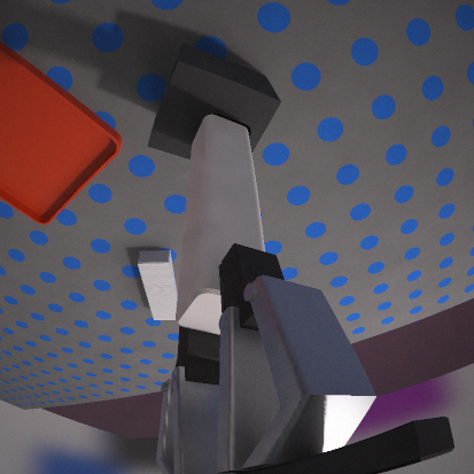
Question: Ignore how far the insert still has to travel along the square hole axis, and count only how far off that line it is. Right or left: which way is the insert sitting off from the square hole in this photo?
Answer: left
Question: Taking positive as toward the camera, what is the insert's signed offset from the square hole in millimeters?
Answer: +2.2 mm
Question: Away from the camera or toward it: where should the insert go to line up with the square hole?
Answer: Away from it
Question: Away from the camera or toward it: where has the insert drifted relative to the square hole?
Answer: Toward it
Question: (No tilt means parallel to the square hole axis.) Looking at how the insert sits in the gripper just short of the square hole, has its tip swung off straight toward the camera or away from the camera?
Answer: Its tip has swung 2.8° toward the camera.
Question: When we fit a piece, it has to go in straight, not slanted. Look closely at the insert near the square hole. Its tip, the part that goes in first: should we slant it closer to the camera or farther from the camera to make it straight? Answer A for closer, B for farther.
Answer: B
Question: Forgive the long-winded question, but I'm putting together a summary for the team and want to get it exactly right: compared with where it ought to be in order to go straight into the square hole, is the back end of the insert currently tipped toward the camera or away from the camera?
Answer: Away
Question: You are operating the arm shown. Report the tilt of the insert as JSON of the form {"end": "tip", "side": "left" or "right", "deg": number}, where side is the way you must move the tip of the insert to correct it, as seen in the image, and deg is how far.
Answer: {"end": "tip", "side": "left", "deg": 2.2}
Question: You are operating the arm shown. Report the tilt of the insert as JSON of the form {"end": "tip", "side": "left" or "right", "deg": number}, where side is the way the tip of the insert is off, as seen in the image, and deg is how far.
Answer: {"end": "tip", "side": "right", "deg": 2.2}
